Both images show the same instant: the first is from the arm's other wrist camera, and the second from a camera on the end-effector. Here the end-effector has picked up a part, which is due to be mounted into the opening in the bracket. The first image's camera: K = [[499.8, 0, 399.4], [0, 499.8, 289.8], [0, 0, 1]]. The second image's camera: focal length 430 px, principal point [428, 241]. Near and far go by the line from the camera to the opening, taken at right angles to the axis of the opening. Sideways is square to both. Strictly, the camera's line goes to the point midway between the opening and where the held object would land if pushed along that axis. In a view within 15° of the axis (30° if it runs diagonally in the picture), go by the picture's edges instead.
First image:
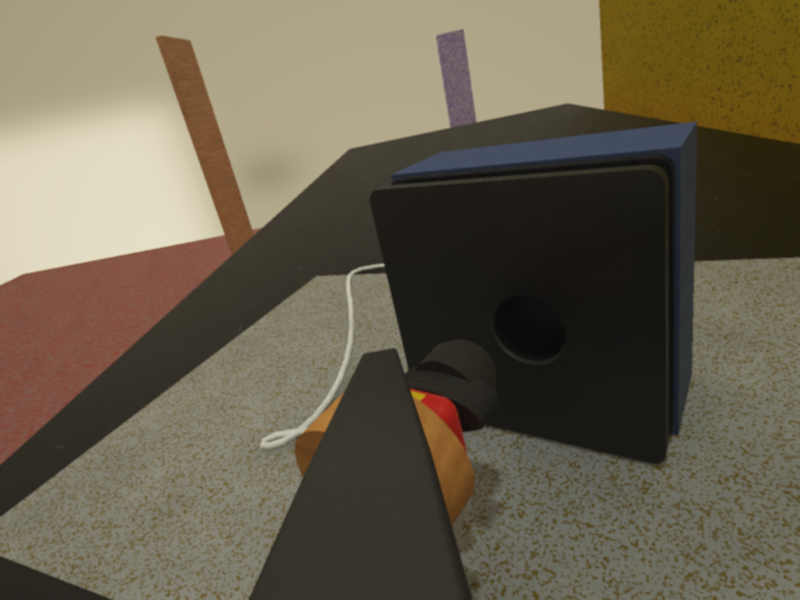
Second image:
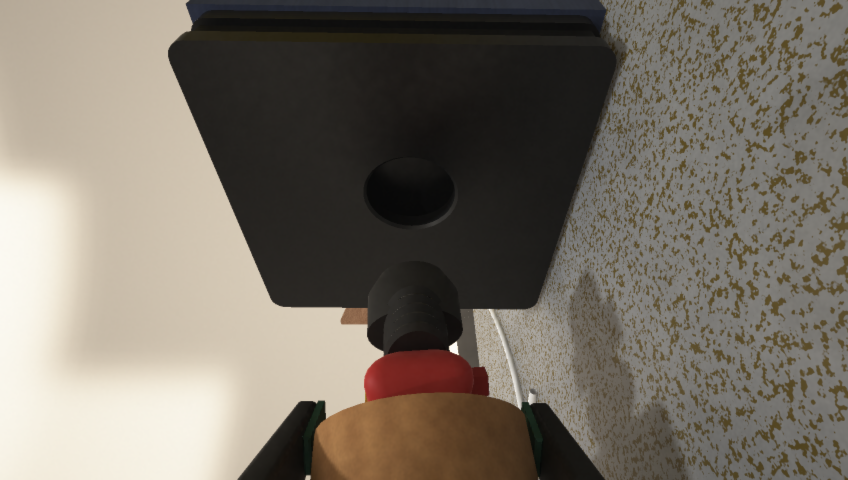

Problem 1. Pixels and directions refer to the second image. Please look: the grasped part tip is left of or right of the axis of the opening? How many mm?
2 mm right
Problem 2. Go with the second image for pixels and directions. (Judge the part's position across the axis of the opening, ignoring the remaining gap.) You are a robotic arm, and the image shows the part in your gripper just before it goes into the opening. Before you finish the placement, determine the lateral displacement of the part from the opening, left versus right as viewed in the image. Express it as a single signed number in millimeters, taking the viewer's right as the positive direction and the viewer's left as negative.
+2 mm
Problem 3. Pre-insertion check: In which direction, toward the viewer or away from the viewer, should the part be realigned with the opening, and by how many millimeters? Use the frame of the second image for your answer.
Toward the viewer, 13 mm
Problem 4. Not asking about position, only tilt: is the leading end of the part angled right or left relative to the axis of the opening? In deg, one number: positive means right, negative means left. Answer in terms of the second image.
-5
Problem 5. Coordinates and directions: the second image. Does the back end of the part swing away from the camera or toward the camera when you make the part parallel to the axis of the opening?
Toward
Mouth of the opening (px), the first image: [527, 330]
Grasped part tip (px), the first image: [470, 362]
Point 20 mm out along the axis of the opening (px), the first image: [508, 355]
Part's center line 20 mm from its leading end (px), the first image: [444, 395]
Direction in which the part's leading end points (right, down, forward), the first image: [0.56, -0.49, 0.67]
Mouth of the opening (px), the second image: [410, 196]
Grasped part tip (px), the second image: [412, 281]
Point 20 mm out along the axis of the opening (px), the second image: [408, 238]
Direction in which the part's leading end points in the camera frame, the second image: [-0.07, -0.76, 0.65]
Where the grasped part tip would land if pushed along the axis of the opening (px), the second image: [414, 223]
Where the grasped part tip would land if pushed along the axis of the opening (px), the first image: [497, 329]
